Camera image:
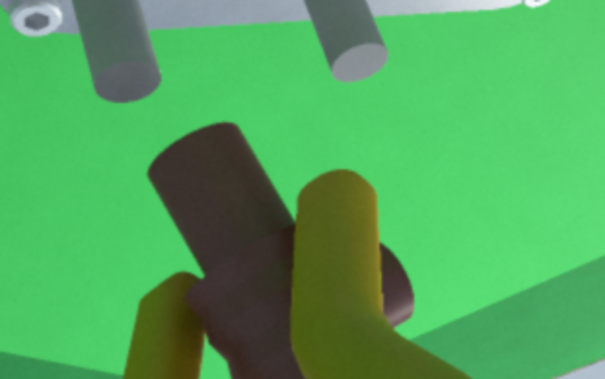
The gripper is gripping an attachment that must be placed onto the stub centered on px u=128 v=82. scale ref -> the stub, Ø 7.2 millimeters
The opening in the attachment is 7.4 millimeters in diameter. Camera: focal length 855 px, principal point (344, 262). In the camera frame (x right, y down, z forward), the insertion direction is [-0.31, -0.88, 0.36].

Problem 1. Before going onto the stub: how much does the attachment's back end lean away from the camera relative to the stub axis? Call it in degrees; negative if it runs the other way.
11
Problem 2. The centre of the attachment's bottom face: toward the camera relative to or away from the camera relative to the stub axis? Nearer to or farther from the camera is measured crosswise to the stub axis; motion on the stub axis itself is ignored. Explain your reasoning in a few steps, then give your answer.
Leading end at (192, 150), stub at (128, 82)
Gap along the axis ≈ 6.2 mm
Pushed straight on, it lands at (179, 105)
Its miss has a component of 34.1 px away from the camera
Scale that way ≈ 5.32 px/mm
Offset = 34.1 / 5.32 = 6.4 mm
So: away
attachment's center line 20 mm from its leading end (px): (282, 302)
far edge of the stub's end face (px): (134, 101)
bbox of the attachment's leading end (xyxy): [145, 120, 237, 179]
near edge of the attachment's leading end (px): (191, 130)
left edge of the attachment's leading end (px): (146, 174)
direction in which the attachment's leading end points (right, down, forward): [-0.51, -0.85, 0.13]
